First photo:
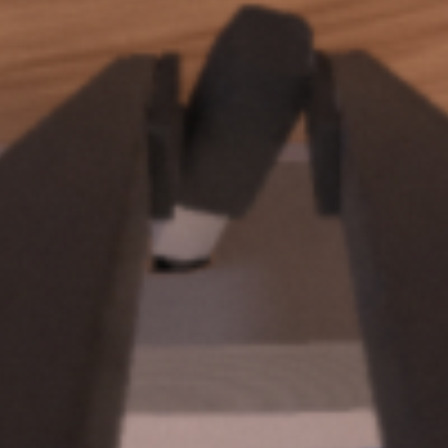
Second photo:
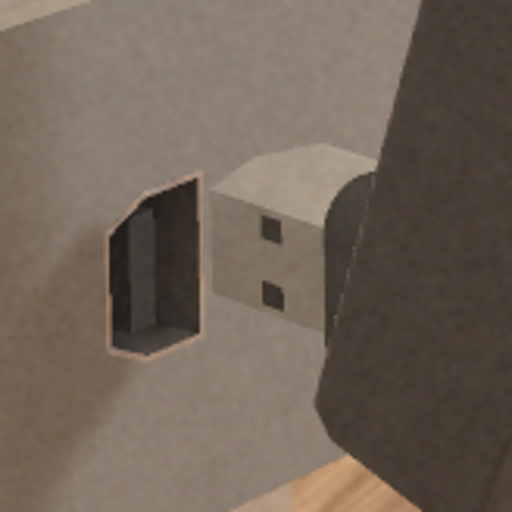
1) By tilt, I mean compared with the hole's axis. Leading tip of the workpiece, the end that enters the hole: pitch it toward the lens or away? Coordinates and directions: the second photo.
Toward the lens

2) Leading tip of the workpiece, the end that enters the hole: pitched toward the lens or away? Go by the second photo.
Away

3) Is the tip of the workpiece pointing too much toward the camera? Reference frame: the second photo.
No

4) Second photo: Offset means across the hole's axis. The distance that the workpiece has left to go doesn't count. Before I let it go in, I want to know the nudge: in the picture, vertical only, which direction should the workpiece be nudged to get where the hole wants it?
Down

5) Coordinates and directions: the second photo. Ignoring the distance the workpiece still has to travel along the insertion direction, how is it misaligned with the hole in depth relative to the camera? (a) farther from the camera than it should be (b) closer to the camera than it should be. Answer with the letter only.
b

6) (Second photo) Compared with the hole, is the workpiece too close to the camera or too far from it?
Too close

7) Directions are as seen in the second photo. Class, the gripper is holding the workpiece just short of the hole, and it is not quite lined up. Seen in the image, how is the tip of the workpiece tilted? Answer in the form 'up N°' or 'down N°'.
up 5°

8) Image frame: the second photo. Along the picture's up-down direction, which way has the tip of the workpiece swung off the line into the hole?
Upward
